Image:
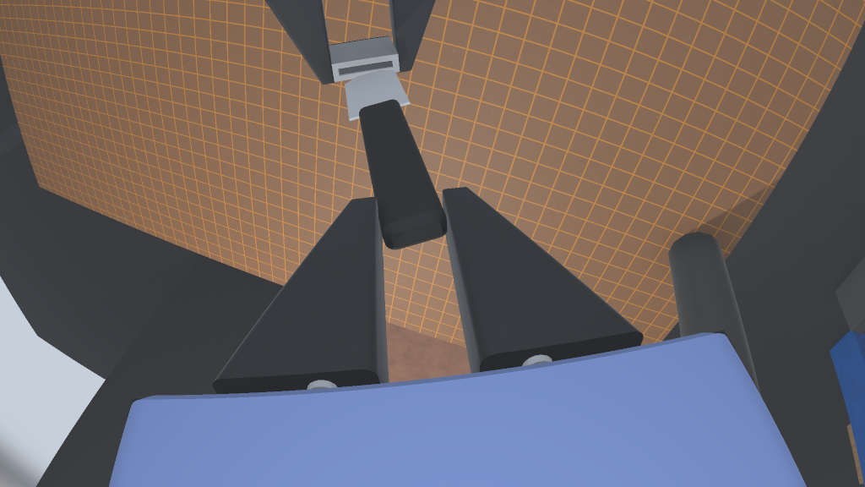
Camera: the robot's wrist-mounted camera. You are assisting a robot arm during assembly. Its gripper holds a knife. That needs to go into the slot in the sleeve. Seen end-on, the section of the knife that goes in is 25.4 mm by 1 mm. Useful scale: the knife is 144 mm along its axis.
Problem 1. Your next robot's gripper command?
Tilt the knife's tail end 4.1° away from the camera, pivoting on its tip. Turn it 7.3° clockwise, as seen from its tail end. Move the knife 2 mm toward the camera. Then guide it straight in.

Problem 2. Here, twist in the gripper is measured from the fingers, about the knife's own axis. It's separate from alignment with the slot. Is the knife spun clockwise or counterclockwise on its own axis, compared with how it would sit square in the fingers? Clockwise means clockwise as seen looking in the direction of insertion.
Counterclockwise

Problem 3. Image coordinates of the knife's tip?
(368, 73)

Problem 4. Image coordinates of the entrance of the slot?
(366, 67)

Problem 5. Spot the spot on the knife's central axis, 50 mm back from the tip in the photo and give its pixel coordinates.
(378, 106)

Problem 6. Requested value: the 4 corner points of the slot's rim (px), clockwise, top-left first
(338, 69), (392, 60), (393, 66), (339, 75)

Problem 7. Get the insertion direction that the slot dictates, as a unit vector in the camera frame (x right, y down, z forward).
[-0.21, -0.64, 0.73]

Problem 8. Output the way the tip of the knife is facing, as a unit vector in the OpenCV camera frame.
[-0.20, -0.59, 0.78]

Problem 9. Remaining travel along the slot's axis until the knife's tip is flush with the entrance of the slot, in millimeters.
4 mm

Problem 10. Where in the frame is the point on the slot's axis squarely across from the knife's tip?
(366, 70)

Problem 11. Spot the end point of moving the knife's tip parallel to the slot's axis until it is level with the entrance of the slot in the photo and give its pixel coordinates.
(367, 71)
